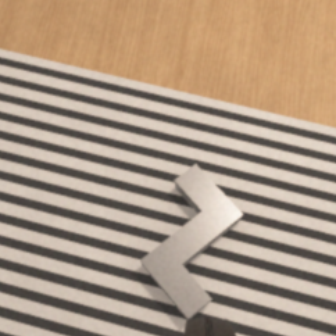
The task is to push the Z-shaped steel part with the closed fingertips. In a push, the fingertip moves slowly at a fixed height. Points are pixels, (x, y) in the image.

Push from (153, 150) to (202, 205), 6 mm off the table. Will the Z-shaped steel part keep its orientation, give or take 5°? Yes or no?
No
